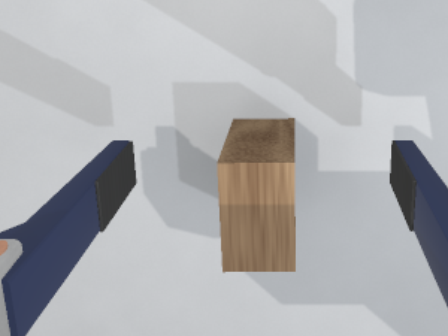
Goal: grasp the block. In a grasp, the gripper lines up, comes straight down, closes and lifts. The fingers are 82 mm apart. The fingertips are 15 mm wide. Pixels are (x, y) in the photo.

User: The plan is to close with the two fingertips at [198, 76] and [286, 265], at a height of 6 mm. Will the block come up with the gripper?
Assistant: Yes
